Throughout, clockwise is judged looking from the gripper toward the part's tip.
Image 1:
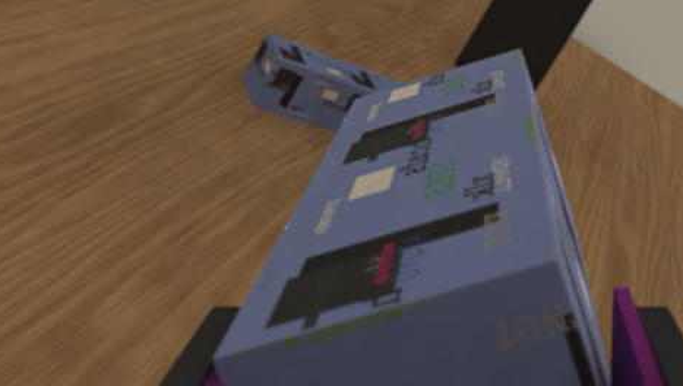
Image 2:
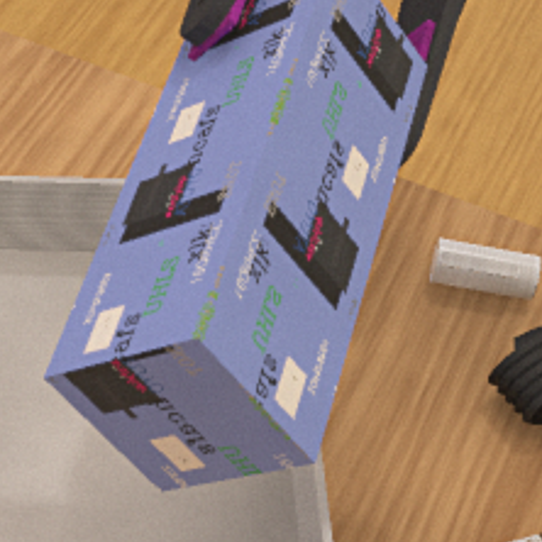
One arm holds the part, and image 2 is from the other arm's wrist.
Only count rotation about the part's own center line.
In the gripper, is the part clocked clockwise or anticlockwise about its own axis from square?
Anticlockwise
